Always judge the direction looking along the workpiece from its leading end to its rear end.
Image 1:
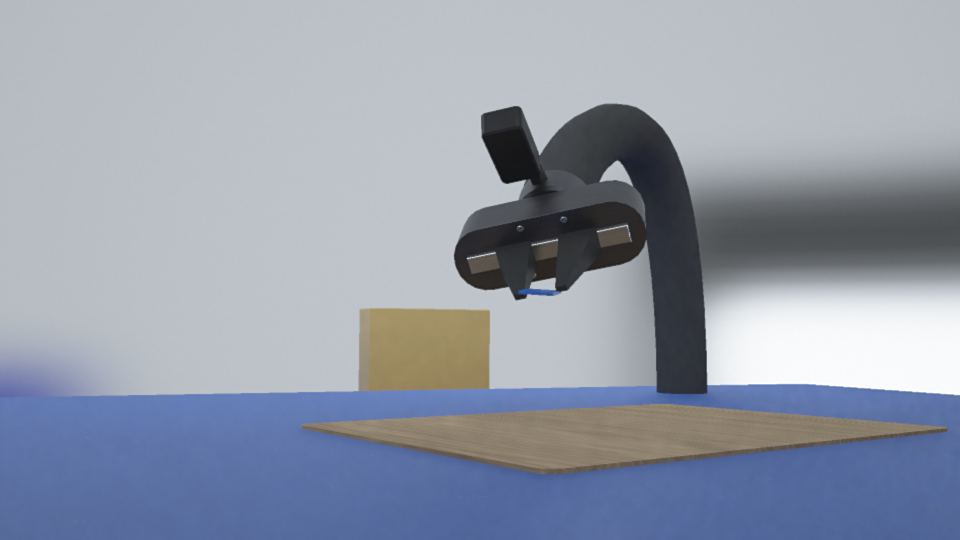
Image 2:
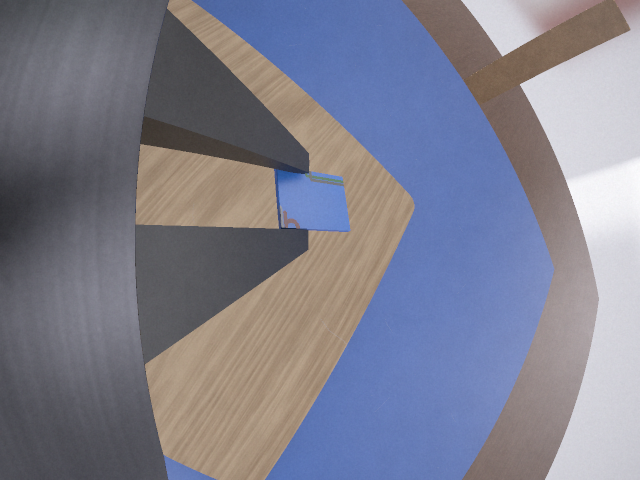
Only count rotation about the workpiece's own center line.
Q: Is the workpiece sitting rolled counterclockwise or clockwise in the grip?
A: clockwise

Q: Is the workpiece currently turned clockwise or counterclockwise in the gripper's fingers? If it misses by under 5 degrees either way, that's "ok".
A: clockwise
